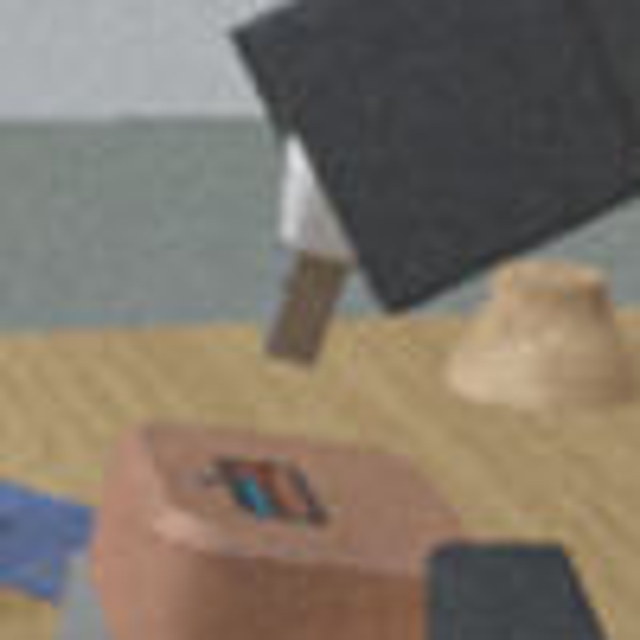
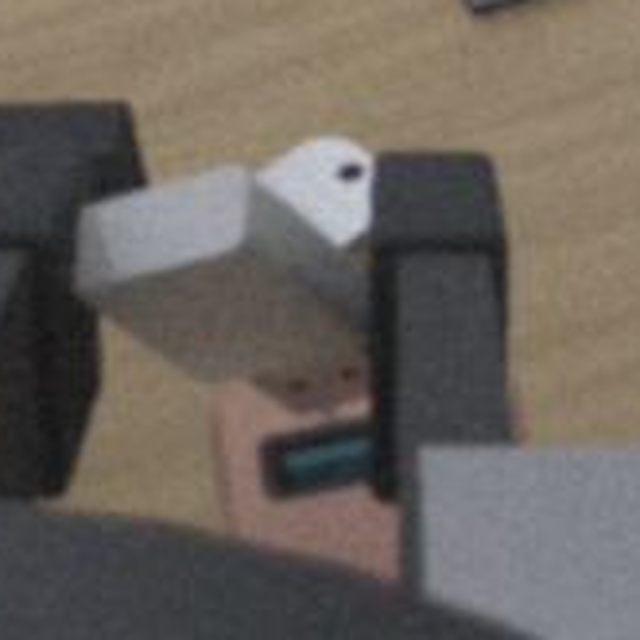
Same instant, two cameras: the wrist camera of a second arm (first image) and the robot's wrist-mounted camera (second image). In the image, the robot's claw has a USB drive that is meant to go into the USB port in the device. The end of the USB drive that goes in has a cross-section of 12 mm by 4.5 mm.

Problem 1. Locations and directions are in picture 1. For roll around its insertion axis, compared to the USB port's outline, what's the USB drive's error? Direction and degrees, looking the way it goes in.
Clockwise 10°
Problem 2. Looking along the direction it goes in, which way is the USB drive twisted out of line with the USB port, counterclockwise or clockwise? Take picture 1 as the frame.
It's twisted 10° clockwise out of line.
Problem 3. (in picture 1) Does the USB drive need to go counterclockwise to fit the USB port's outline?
Yes
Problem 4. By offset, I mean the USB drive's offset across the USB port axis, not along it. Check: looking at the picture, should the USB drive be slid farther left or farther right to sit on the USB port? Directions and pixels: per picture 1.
Farther right
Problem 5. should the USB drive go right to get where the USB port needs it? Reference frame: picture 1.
yes
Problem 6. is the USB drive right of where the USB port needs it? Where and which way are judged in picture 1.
no
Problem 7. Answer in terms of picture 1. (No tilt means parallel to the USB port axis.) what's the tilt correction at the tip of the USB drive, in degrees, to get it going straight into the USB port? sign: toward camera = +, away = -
+21°
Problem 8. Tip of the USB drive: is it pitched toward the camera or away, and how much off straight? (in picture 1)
Away, 21°
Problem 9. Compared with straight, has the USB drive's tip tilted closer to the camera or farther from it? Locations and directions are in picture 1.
Farther from the camera.
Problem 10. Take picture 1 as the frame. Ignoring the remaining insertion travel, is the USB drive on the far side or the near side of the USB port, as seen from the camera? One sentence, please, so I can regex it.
It is on the far side.
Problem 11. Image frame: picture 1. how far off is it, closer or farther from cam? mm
farther, 3 mm
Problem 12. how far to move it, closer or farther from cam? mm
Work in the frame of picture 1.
closer, 3 mm
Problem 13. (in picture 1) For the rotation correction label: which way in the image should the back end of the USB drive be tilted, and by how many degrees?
Left, 6°
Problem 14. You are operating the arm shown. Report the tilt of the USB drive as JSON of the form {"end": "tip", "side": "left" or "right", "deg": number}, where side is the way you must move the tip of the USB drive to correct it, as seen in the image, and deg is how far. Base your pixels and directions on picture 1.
{"end": "tip", "side": "right", "deg": 6}
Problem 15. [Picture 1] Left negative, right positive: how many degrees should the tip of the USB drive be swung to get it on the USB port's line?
6°
